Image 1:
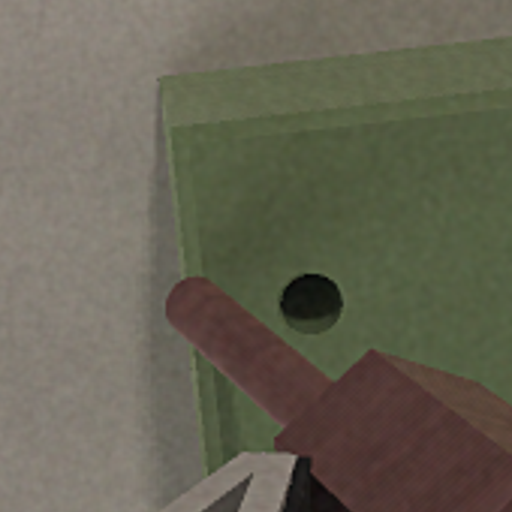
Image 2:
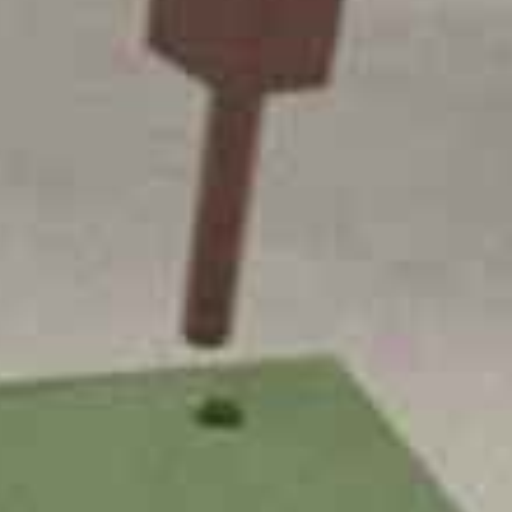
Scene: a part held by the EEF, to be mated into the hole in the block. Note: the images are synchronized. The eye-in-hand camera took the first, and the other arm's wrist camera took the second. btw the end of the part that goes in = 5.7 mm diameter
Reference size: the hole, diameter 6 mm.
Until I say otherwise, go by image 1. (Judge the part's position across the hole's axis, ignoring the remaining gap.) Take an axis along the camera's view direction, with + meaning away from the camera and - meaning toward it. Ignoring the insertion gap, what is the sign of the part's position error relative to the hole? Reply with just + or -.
-
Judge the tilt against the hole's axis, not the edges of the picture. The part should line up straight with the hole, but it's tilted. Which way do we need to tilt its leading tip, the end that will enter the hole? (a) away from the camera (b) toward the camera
a
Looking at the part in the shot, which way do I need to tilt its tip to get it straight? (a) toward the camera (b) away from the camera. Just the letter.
b
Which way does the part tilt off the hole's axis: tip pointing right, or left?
left
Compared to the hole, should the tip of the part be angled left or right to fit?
Right.
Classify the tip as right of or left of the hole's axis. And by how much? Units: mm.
left, 10.9 mm
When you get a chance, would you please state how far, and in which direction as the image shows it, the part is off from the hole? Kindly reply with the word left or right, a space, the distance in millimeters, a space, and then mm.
left 10.9 mm
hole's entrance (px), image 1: (312, 305)
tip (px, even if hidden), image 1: (191, 303)
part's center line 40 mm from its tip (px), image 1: (378, 465)
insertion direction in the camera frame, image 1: [-0.04, -0.11, 0.99]
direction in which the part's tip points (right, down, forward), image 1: [-0.34, -0.15, 0.93]
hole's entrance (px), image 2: (218, 412)
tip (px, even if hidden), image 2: (205, 334)
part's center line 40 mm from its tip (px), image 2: (245, 42)
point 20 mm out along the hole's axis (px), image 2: (234, 237)
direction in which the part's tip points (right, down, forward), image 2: [-0.24, 0.65, 0.72]
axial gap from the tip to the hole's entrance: 2.9 mm
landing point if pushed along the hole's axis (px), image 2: (203, 358)
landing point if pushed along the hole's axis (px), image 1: (189, 295)
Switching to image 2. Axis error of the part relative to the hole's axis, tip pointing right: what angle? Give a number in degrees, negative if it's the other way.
-2
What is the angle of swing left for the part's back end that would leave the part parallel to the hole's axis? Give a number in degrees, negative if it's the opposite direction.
2
